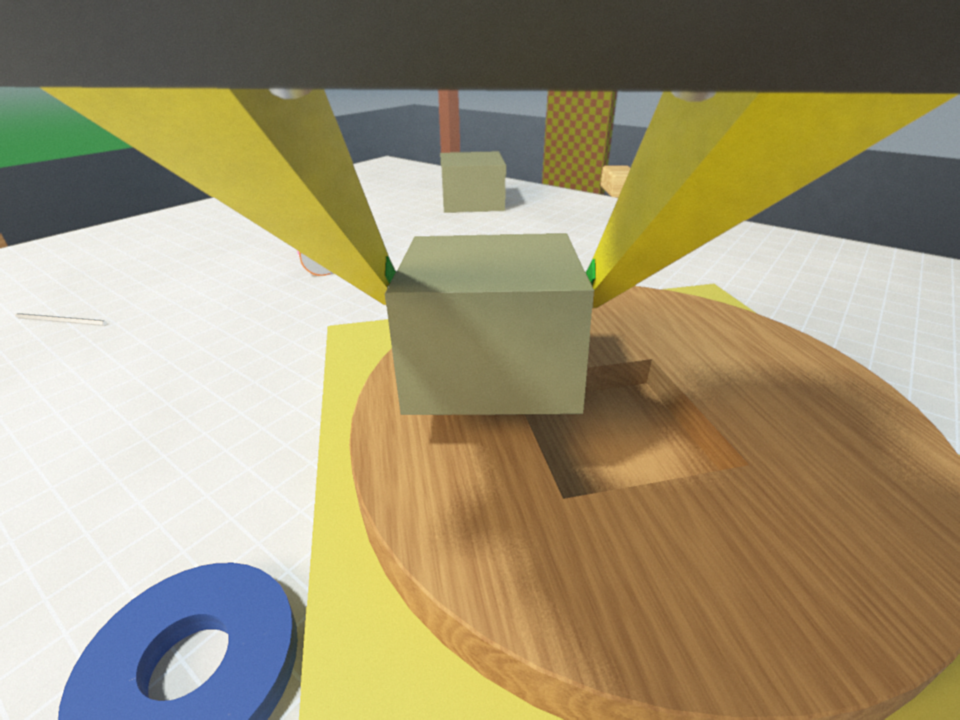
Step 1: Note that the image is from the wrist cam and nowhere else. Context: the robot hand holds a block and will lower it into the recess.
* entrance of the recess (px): [615, 416]
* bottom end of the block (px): [491, 368]
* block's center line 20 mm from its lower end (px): [490, 311]
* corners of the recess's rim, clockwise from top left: [508, 378], [652, 358], [749, 465], [562, 499]
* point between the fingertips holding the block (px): [489, 299]
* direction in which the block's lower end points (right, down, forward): [0.03, 0.87, 0.49]
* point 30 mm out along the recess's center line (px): [630, 336]
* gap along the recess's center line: 12 mm
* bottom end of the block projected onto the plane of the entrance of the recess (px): [491, 399]
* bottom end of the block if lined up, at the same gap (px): [621, 385]
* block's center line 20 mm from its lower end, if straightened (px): [492, 313]

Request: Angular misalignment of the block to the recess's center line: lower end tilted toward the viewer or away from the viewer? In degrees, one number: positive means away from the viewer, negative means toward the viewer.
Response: -4

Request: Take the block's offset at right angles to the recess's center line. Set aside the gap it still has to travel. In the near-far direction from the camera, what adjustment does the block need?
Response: Move it nearer the camera.

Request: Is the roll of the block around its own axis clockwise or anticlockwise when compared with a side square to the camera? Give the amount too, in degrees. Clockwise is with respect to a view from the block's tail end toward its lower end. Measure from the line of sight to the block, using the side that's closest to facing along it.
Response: 1° clockwise

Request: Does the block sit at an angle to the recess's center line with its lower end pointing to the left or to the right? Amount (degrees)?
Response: 2° right

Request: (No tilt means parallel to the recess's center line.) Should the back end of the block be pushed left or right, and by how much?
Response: Right, 2°

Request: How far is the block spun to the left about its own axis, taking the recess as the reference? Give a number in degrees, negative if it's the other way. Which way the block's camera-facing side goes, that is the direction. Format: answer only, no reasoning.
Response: +14

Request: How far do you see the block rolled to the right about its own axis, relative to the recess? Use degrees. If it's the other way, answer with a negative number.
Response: -14
